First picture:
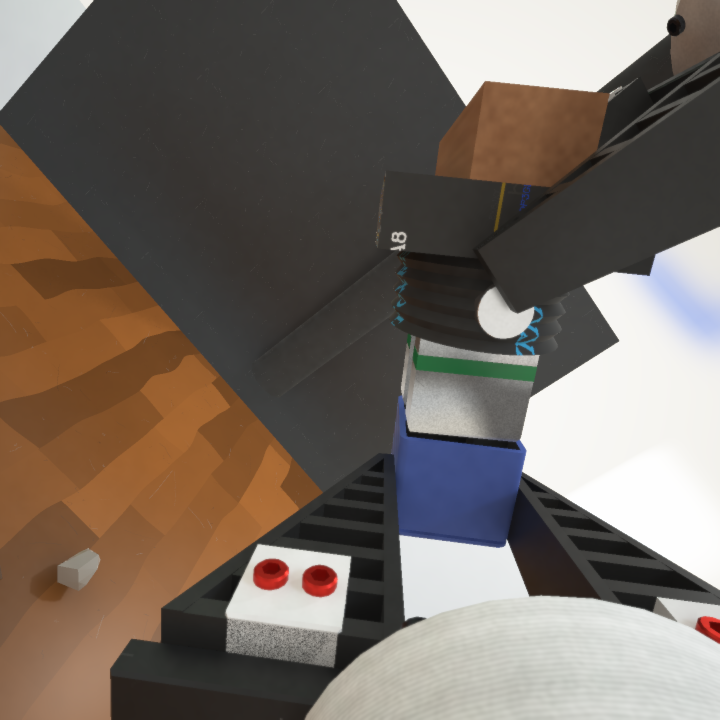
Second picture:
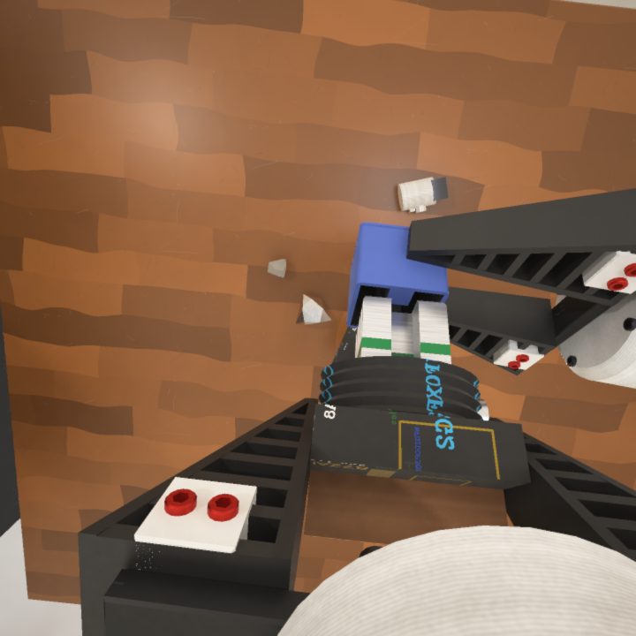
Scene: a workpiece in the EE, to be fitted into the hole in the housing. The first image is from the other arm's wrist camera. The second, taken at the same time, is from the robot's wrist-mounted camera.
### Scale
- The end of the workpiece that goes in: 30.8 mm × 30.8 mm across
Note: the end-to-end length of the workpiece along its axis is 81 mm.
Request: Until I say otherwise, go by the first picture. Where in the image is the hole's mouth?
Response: (455, 420)

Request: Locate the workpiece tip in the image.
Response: (453, 415)

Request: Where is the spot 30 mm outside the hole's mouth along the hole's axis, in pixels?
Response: (471, 326)

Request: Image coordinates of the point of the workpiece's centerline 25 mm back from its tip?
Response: (467, 336)

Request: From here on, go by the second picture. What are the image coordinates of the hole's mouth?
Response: (393, 311)

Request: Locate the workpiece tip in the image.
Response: (397, 318)

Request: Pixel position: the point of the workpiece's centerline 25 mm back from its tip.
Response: (397, 375)

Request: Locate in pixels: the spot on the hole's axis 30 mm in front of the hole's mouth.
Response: (392, 380)

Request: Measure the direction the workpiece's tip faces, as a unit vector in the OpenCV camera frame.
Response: [0.10, -0.86, 0.50]

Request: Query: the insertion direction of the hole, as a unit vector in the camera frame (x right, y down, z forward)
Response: [0.11, -0.86, 0.50]

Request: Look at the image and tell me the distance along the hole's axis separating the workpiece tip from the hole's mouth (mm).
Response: 2.5

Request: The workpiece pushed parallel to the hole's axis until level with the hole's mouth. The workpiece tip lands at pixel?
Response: (397, 313)

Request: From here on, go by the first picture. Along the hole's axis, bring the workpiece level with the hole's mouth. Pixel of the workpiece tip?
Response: (452, 422)

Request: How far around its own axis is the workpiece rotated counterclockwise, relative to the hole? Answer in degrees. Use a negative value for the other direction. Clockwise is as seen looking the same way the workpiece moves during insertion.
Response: 3

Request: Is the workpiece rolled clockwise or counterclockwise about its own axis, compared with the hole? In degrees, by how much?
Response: 3° counterclockwise

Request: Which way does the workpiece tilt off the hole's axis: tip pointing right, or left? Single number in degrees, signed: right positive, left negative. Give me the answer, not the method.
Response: 0

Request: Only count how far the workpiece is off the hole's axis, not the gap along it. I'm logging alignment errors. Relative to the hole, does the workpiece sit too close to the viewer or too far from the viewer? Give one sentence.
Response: It sits too close to the viewer.
